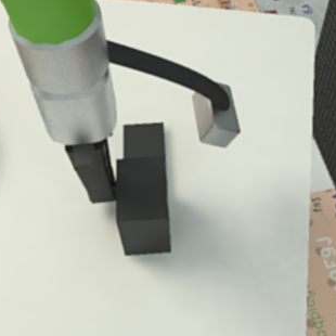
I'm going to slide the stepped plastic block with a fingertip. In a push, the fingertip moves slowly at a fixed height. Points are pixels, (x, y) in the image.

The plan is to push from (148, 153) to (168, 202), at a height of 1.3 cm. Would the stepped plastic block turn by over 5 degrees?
Yes.
